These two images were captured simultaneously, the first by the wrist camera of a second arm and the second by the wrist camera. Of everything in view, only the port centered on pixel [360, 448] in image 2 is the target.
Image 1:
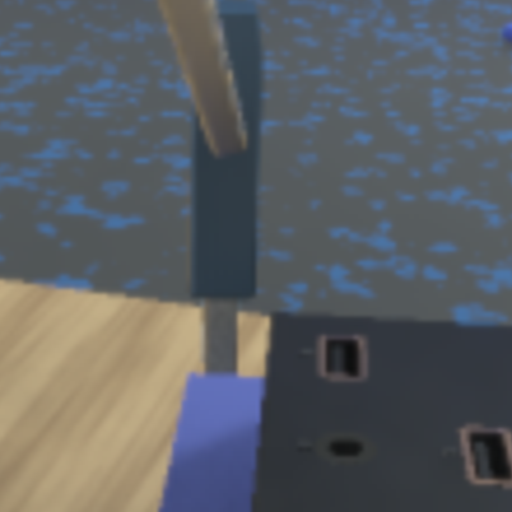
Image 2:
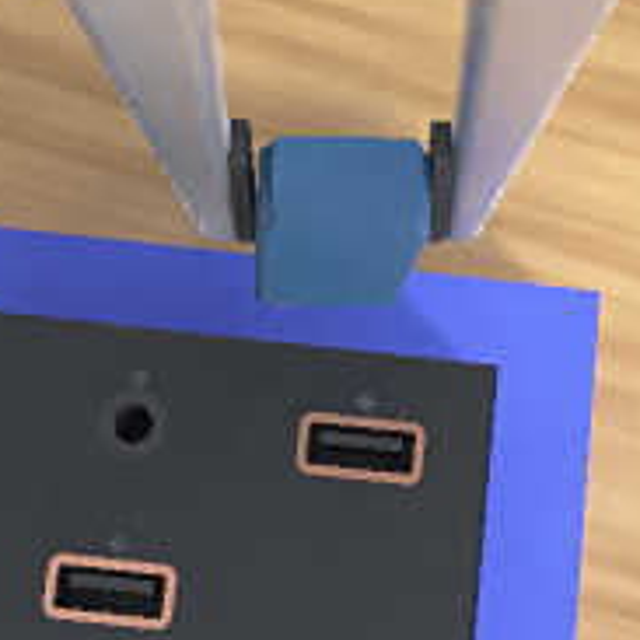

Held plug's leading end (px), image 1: (219, 359)
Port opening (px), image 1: (343, 356)
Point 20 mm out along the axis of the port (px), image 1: (352, 231)
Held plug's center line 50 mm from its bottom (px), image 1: (227, 6)
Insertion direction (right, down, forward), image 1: [-0.08, 0.92, 0.39]
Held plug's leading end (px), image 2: (321, 287)
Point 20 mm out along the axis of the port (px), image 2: (363, 430)
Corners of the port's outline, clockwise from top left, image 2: (309, 420), (416, 432), (412, 475), (304, 464)
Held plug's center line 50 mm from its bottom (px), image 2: (347, 177)
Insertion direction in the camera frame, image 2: [-0.02, 0.24, 0.97]
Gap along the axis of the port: 2 mm
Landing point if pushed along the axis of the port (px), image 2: (321, 290)
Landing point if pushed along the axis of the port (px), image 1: (218, 370)

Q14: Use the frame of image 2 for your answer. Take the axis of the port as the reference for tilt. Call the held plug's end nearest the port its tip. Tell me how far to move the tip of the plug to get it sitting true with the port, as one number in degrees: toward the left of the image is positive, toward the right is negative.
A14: -3°

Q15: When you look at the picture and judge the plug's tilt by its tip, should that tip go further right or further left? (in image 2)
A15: The tip should go further right.

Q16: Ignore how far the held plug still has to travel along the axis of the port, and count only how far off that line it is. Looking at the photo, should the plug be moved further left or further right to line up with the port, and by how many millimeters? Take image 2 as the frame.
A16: Further right, 5 mm

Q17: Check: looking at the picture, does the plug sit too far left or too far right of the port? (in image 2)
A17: Too far left

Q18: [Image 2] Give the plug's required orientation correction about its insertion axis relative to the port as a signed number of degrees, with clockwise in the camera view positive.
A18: 6°

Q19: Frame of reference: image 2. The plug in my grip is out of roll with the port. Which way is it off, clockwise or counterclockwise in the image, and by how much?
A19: Counterclockwise, by 6°.

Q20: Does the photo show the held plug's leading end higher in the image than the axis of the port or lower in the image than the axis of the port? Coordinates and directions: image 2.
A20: Higher

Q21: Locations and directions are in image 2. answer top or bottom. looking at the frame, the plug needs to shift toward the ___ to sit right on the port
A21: bottom

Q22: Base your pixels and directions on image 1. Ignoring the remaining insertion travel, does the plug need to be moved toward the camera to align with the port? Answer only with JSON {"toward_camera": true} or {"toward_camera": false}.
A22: {"toward_camera": false}

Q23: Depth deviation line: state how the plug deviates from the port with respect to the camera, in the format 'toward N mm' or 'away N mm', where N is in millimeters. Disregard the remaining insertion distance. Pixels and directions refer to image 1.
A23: toward 6 mm
